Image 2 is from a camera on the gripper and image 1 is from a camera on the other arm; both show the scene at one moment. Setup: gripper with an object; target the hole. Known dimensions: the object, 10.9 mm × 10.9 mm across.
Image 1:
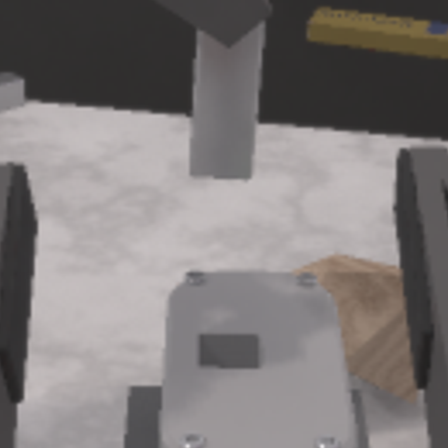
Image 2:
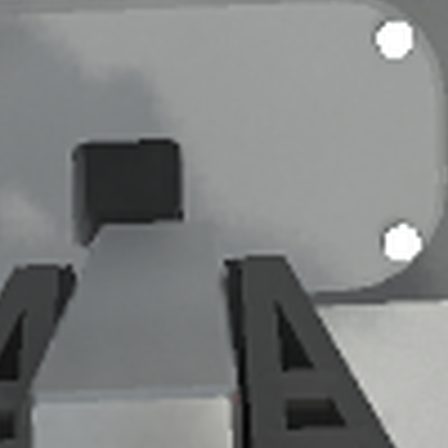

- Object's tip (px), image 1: (220, 167)
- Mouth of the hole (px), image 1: (229, 349)
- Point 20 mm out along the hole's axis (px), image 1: (232, 252)
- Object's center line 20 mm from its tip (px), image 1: (228, 58)
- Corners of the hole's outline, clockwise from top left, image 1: (197, 332), (260, 333), (262, 367), (197, 366)
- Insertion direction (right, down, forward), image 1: [-0.02, 0.94, 0.33]
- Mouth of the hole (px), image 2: (128, 194)
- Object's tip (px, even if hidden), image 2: (160, 282)
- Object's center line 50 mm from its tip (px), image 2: (146, 400)
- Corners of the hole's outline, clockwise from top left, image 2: (71, 143), (179, 138), (184, 245), (76, 249)
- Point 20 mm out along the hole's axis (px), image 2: (124, 222)
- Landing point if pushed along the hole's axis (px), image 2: (160, 216)
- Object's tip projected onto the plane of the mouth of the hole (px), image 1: (215, 359)

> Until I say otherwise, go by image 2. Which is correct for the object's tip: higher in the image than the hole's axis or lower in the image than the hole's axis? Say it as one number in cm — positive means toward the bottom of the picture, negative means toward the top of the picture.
0.25

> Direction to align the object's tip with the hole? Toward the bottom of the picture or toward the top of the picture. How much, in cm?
Up, 0.25 cm

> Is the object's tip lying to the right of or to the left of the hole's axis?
Right

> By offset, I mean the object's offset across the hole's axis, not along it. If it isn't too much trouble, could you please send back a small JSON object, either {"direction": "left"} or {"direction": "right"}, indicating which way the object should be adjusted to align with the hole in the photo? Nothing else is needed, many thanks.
{"direction": "left"}

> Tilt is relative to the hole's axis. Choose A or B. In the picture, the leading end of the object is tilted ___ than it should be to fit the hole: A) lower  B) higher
A

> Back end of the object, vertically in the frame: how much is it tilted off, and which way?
2°, up

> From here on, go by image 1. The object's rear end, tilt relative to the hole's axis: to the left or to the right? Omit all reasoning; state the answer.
Right
